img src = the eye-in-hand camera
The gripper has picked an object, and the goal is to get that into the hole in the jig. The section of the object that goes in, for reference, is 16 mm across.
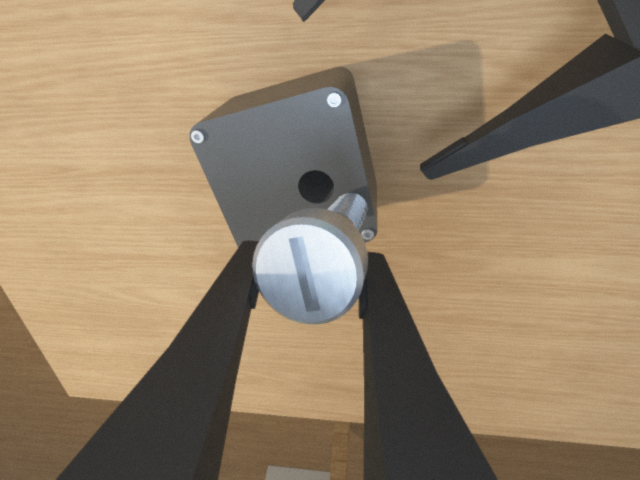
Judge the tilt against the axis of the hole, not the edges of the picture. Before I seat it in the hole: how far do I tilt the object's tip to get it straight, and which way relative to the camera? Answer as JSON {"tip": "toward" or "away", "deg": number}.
{"tip": "toward", "deg": 15}
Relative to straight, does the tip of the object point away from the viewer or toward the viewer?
away
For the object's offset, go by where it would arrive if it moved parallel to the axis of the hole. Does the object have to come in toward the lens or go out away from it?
in
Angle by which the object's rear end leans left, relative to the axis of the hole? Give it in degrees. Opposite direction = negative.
8
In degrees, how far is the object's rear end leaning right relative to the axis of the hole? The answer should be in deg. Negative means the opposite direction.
-8
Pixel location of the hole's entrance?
[316, 187]
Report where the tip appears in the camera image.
[351, 208]
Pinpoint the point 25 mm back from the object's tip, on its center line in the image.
[343, 220]
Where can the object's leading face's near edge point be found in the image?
[355, 194]
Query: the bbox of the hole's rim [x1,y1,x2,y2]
[298, 170, 334, 203]
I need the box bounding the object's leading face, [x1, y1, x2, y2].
[336, 193, 366, 223]
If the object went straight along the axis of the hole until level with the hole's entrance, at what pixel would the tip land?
[351, 204]
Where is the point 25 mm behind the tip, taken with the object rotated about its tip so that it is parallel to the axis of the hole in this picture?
[348, 236]
